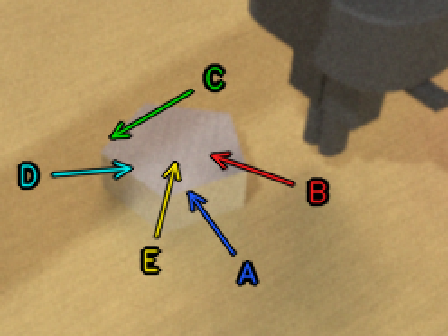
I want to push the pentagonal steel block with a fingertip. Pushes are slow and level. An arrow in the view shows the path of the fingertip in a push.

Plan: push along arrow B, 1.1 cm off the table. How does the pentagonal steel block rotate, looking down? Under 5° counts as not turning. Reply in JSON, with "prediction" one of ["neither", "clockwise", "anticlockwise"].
{"prediction": "anticlockwise"}
